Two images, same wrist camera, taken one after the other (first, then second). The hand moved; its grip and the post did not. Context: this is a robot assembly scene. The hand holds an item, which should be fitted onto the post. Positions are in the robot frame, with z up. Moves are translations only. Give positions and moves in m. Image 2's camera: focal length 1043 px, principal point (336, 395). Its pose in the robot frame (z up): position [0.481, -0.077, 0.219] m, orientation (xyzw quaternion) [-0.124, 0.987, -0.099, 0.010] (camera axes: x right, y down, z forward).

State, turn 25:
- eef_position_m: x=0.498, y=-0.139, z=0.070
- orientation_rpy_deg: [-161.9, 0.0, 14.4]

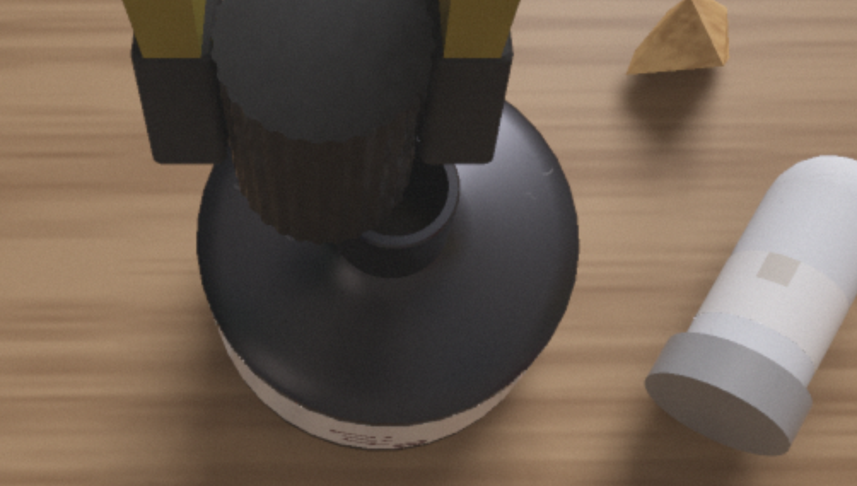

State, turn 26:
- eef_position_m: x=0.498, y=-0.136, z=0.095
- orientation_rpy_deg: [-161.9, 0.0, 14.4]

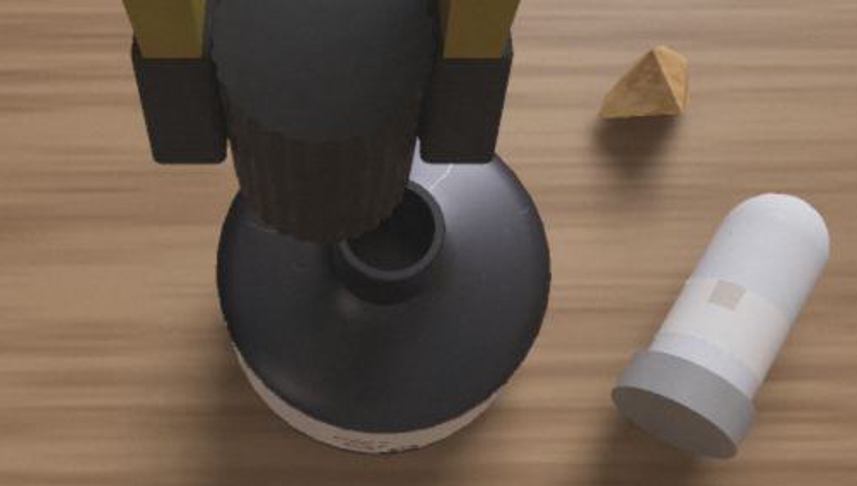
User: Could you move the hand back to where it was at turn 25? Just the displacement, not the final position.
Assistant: x=0.000, y=-0.003, z=-0.025
